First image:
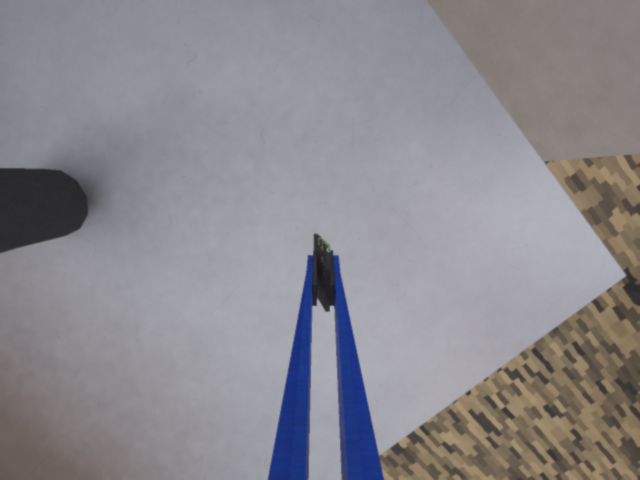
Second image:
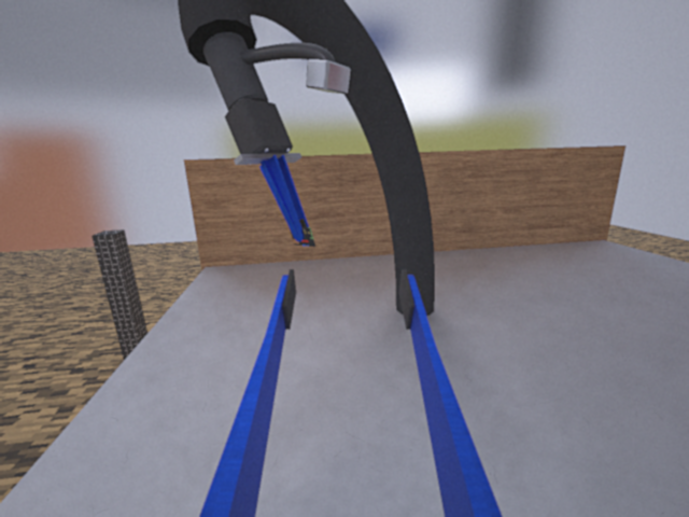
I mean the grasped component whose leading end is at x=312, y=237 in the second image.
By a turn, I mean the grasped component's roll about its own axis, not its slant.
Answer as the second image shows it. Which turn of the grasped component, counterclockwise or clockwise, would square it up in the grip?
Clockwise

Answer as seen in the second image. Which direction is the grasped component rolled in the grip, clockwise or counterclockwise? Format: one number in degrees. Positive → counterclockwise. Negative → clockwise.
14
